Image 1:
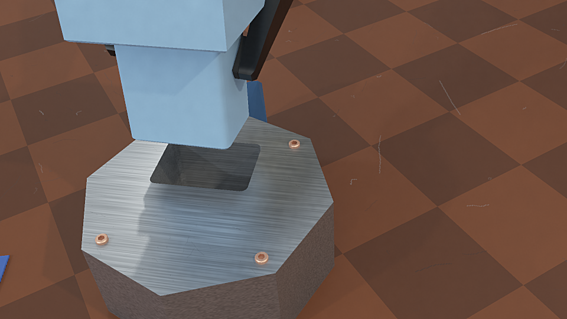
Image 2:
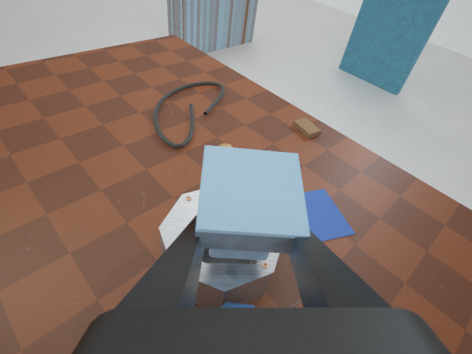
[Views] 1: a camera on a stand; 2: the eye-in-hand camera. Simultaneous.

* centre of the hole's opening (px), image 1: (206, 163)
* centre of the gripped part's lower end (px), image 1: (192, 127)
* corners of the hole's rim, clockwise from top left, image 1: (171, 137), (262, 144), (246, 191), (147, 182)
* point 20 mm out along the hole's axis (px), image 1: (198, 124)
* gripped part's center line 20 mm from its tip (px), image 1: (186, 82)
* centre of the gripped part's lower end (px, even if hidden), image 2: (238, 240)
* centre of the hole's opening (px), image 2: (229, 246)
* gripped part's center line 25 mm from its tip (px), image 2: (243, 223)
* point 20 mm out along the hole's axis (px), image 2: (232, 230)
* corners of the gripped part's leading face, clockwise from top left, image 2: (212, 222), (263, 226), (265, 259), (210, 256)
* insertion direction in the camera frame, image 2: [-0.11, 0.71, 0.69]
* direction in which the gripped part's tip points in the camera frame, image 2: [-0.11, 0.60, 0.79]
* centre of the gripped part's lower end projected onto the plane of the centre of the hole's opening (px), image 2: (236, 251)
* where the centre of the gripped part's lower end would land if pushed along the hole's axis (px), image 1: (198, 155)

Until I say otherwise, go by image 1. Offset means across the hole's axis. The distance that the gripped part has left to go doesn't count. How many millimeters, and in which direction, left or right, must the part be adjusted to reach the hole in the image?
3 mm, right

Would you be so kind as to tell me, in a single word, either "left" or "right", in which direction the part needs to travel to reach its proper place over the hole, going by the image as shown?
right

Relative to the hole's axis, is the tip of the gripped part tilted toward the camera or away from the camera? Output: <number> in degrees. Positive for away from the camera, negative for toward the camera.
-7

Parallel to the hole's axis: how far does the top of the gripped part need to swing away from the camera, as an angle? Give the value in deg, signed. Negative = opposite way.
-7

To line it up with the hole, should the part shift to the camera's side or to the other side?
the camera's side

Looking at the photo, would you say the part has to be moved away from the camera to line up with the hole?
No

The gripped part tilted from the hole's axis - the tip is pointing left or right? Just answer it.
left

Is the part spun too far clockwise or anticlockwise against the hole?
clockwise

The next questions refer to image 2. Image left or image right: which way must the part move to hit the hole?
Image left

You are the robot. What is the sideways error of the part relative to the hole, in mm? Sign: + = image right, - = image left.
+6 mm
